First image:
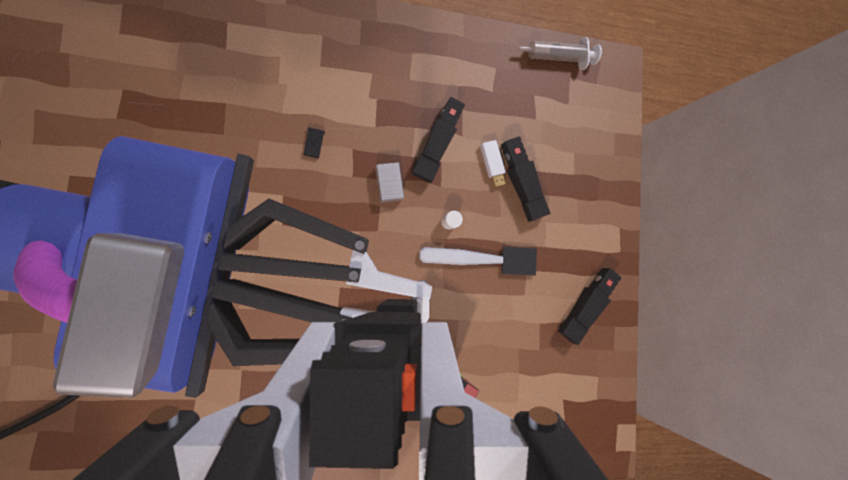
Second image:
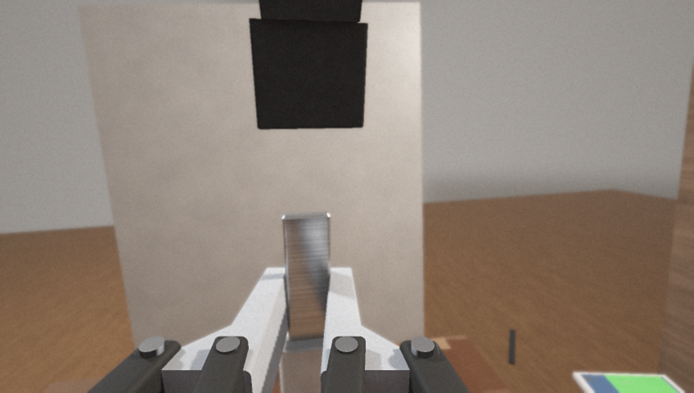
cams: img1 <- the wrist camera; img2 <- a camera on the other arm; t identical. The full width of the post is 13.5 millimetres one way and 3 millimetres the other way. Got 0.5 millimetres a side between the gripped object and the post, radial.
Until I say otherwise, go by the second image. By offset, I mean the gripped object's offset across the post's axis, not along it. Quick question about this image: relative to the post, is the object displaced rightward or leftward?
It's displaced rightward.

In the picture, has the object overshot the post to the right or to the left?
It has overshot to the right.

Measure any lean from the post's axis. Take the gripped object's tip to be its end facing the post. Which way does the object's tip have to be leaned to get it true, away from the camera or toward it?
Toward

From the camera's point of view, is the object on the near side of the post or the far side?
The near side.
